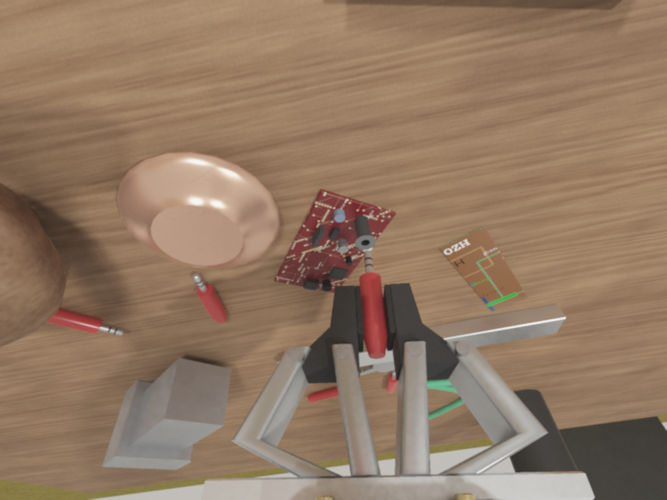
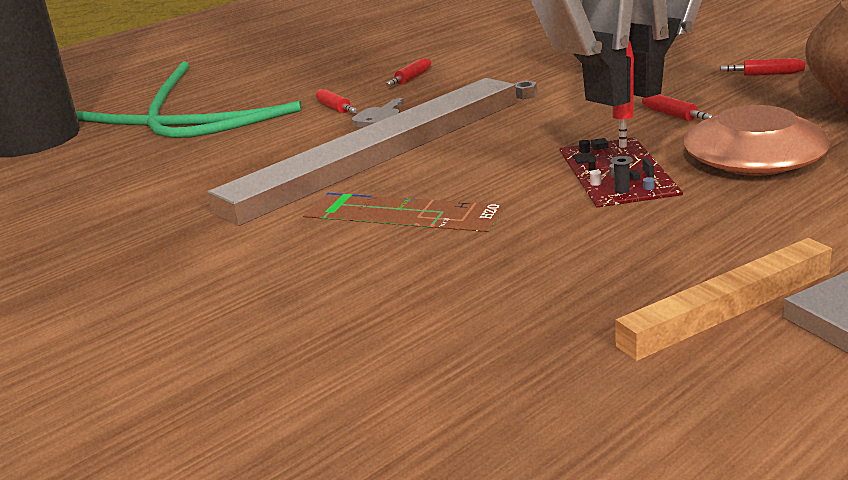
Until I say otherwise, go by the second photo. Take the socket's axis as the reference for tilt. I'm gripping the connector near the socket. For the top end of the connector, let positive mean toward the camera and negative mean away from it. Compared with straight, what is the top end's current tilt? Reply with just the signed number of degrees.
-5
